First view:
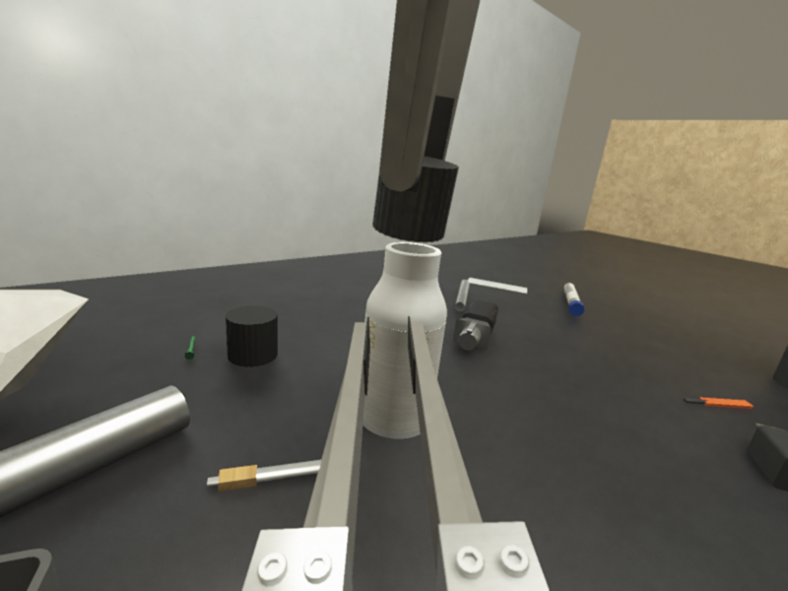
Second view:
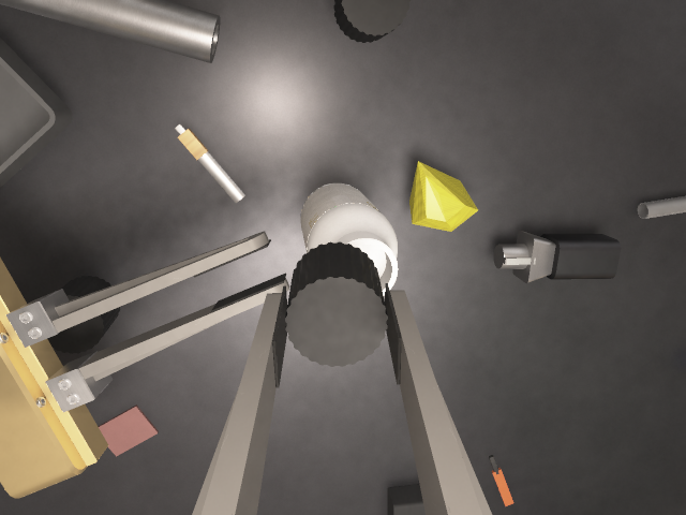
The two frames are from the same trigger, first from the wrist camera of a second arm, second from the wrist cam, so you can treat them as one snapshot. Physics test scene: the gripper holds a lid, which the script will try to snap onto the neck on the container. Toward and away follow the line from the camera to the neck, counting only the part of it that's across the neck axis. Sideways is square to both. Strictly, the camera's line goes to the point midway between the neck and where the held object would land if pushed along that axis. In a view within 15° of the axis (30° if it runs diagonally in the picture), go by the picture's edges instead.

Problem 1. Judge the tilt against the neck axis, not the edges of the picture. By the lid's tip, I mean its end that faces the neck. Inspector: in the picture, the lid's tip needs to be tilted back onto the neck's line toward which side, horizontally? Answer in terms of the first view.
Right
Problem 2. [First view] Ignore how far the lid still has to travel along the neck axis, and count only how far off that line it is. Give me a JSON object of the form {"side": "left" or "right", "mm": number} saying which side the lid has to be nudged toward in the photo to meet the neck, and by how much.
{"side": "right", "mm": 3.6}
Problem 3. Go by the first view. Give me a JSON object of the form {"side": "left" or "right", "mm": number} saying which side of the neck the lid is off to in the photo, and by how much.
{"side": "left", "mm": 3.6}
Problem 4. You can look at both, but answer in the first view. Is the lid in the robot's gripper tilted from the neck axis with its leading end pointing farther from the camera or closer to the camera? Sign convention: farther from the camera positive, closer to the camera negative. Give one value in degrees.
7
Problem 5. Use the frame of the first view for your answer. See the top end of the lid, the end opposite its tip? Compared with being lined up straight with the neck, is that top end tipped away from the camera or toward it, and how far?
Toward the camera, 7 degrees.
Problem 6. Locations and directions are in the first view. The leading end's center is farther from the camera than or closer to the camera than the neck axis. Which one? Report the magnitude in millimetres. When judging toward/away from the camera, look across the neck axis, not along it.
Closer, 12.9 mm
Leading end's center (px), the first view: (408, 229)
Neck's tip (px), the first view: (413, 248)
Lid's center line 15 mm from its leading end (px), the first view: (413, 198)
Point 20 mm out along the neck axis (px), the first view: (418, 208)
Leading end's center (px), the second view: (335, 282)
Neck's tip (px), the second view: (364, 271)
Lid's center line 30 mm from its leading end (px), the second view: (336, 320)
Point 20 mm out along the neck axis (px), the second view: (373, 288)
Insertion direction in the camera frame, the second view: [-0.13, -0.29, 0.95]
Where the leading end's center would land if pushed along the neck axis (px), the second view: (332, 273)
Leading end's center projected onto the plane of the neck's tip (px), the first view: (405, 253)
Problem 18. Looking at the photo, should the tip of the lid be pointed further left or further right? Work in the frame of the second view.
It should be pointed further left.
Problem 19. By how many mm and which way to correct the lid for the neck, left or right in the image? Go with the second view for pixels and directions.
12.5 mm right
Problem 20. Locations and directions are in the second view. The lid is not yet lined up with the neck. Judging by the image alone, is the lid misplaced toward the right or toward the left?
Toward the left
